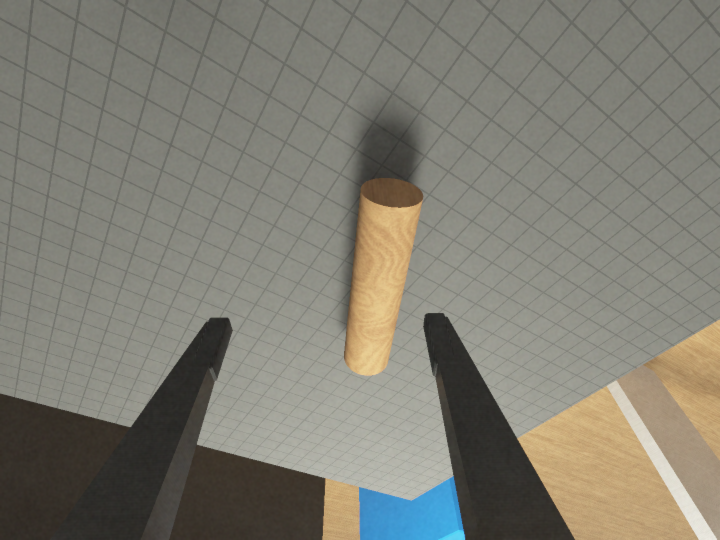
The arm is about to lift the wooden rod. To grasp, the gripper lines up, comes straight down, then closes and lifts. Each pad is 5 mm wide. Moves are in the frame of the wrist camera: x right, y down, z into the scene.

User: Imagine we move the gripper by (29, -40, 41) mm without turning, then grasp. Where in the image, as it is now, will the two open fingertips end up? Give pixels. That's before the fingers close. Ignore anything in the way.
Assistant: (319, 229) and (469, 226)

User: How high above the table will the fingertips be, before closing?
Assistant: 31 mm

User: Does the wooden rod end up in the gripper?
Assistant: No.

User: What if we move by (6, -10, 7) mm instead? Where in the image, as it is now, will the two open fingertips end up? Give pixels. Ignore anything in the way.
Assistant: (252, 296) and (436, 293)

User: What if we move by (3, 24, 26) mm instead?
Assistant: (257, 370) and (420, 366)
